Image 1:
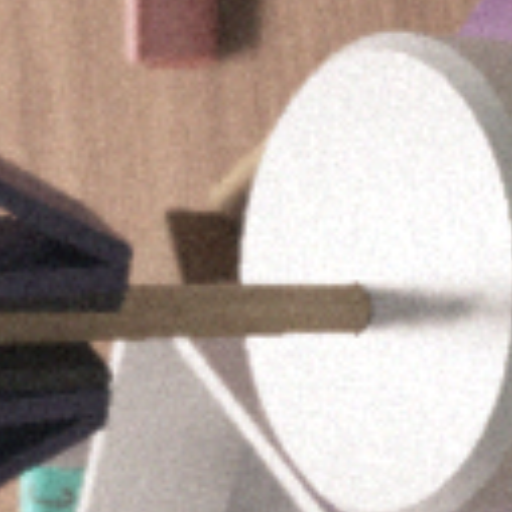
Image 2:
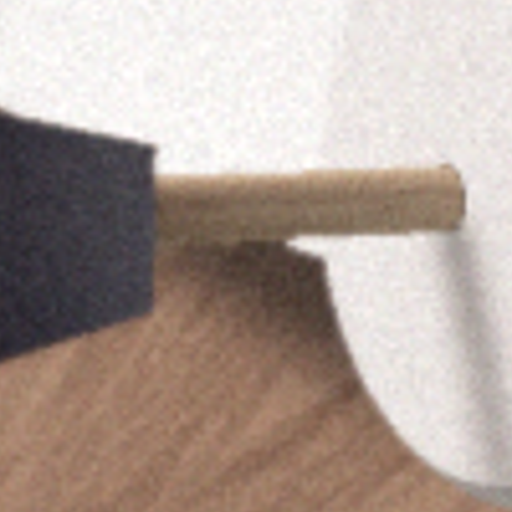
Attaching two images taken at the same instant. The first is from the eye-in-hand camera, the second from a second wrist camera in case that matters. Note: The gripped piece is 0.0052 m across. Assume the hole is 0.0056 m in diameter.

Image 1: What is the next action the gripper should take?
It's lined up and straight, so push it straight in.
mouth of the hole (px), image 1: (355, 308)
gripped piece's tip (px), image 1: (354, 308)
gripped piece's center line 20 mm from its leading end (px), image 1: (176, 311)
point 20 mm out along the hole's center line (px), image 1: (177, 311)
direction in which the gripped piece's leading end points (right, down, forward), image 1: [0.93, -0.02, 0.36]
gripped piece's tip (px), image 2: (444, 199)
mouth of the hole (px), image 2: (445, 198)
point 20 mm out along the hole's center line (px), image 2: (214, 206)
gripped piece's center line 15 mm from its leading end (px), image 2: (273, 205)
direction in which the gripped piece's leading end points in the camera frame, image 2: [0.94, -0.03, 0.33]
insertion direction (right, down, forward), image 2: [0.94, -0.03, 0.33]
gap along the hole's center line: 0.2 mm
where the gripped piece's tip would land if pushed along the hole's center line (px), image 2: (446, 199)
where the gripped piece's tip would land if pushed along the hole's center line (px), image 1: (355, 308)

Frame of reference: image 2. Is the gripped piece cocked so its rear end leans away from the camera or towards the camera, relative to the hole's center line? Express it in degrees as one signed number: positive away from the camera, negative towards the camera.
0
